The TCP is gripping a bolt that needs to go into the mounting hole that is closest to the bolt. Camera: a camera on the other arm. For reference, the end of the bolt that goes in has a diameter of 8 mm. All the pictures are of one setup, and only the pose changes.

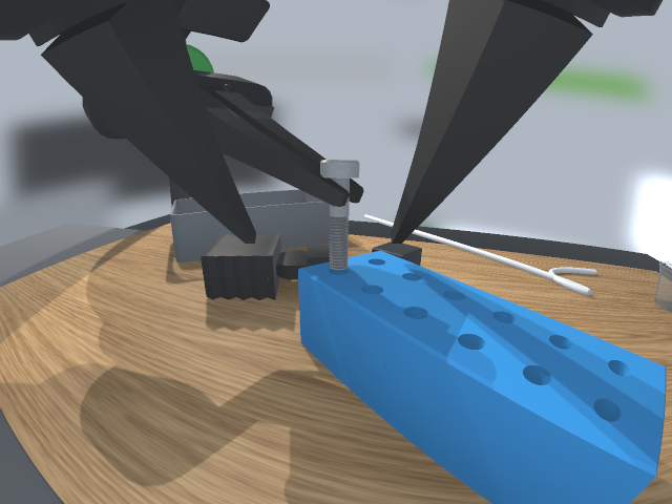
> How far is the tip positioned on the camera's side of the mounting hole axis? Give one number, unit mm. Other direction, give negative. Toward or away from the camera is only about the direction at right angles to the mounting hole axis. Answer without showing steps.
0.1

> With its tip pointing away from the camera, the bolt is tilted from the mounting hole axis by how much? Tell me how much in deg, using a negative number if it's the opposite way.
-0.2
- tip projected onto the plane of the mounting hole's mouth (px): (338, 271)
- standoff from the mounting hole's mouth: 1.9 mm

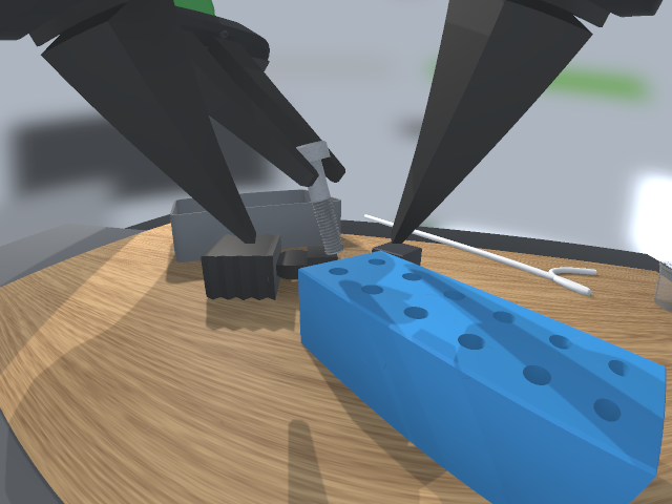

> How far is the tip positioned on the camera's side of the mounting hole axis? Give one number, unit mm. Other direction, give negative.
1.0

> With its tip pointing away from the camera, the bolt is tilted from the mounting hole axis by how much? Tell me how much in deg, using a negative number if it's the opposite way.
0.7
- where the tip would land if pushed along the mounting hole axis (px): (334, 272)
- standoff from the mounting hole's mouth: 9.2 mm

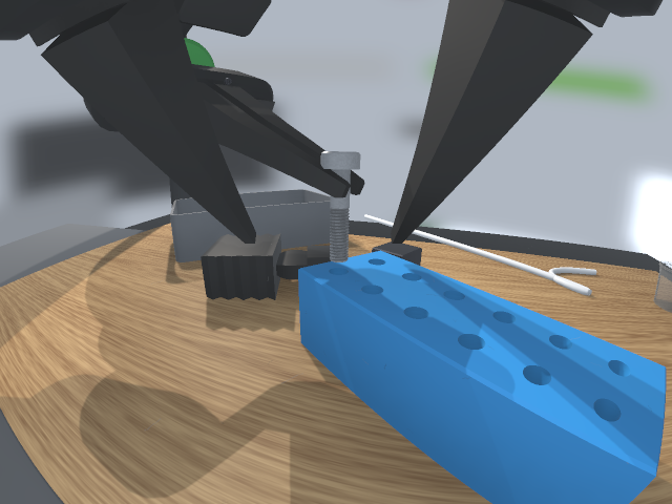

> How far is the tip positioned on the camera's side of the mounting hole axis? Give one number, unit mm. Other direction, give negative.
0.0

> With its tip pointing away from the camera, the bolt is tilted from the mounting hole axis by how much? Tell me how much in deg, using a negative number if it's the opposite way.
0.0
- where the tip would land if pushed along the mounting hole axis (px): (338, 271)
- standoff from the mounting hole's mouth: 5.2 mm
